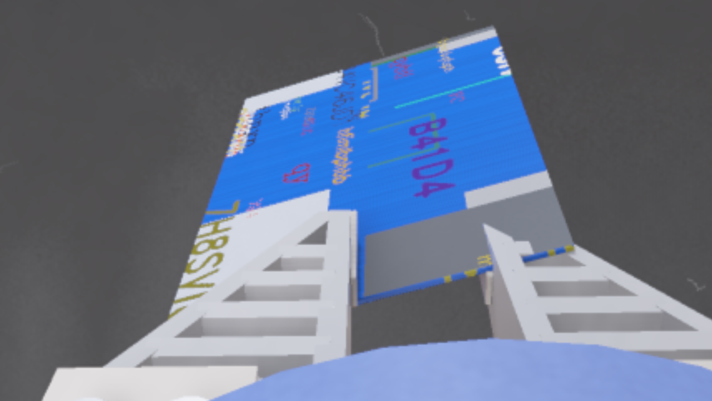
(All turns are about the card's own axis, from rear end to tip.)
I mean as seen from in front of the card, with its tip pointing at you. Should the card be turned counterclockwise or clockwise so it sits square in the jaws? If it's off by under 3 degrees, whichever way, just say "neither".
counterclockwise
